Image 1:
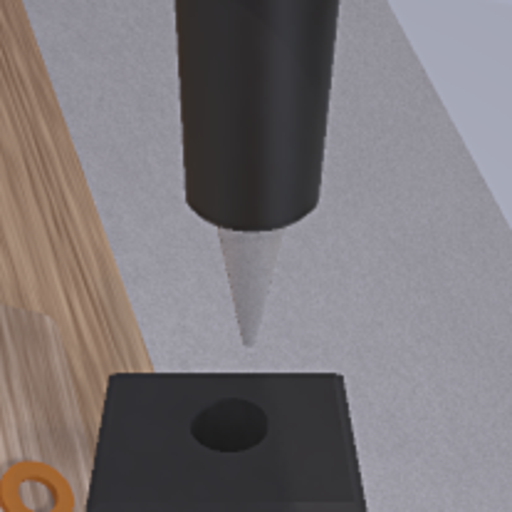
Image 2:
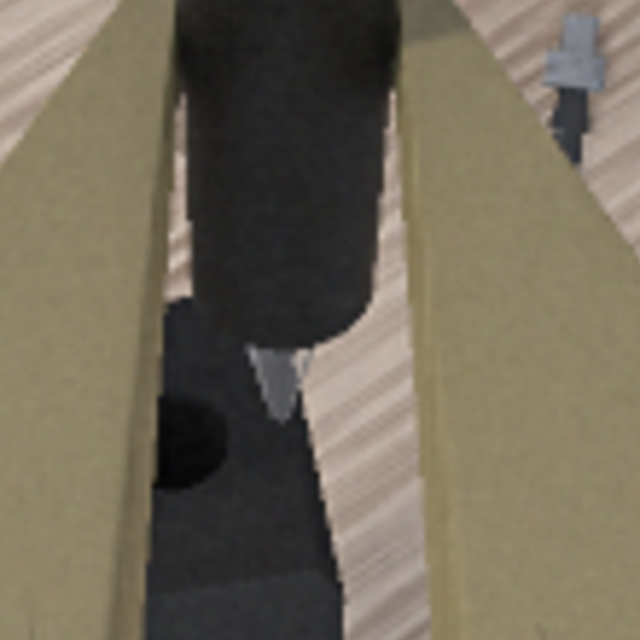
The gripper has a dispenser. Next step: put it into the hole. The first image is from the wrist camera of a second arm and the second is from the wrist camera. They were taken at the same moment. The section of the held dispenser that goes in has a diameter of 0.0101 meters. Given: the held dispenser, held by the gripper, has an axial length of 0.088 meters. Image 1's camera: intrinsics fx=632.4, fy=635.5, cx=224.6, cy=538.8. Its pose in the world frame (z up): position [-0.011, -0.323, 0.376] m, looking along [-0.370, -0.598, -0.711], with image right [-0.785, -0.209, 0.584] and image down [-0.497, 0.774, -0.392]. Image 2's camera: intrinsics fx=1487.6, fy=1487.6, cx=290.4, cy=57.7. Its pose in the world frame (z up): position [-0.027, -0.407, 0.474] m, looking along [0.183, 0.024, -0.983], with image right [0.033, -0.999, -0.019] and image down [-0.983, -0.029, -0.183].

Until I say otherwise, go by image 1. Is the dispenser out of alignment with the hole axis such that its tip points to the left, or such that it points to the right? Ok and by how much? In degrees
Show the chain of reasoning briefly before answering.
Tip at (248, 342)
30 mm back along its center line: (254, 115)
If it were straight, that would be at (256, 116)
The difference has a component of 2.5 px to the left
At about 8.76 px/mm, that's 2.5 / 8.76 = 0.3 mm
Its back end leans asin(0.3 / 30) = 1° that way, so its tip points to the right
Answer: right, 1°
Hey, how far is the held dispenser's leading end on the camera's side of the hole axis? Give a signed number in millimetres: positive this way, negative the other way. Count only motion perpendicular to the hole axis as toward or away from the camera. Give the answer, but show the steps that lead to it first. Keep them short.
Image 1: tip at (248, 342), hole at (229, 424)
Image 2: tip at (280, 412), hole at (173, 439)
Let g be the gap along the axis, d the offset away from image 1's camera, and s the offset to the right in image 1
s ≈ 2.7 mm
In image 1 it looks 12.1 mm out along the axis: 0.74 g + 0.67 d - 0.01 s = 12.1
In image 2 it looks 10.8 mm across the axis (right is positive): 1.0 d + 0.01 s = 10.8
Solving: g = 6.6 mm, d = 10.8 mm
Answer: -10.8
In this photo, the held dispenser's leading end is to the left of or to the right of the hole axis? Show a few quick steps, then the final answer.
Tip at (248, 342), hole at (229, 424)
Gap along the axis ≈ 6.6 mm
Pushed straight in, it lands at (247, 378)
Its miss has a component of 17.3 px to the right
Scale that way ≈ 6.47 px/mm
Offset = 17.3 / 6.47 = 2.7 mm
Answer: right
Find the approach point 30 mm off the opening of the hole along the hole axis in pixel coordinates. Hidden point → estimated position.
(230, 220)
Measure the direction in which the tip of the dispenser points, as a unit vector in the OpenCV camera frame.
[0.01, 0.62, 0.78]
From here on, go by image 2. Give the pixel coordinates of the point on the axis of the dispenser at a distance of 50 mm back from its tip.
(287, 37)
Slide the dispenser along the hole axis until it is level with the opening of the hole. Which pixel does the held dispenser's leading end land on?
(280, 448)
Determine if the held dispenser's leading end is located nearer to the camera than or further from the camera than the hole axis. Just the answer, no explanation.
nearer
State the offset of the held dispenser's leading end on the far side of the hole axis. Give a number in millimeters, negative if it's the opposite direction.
-1.9
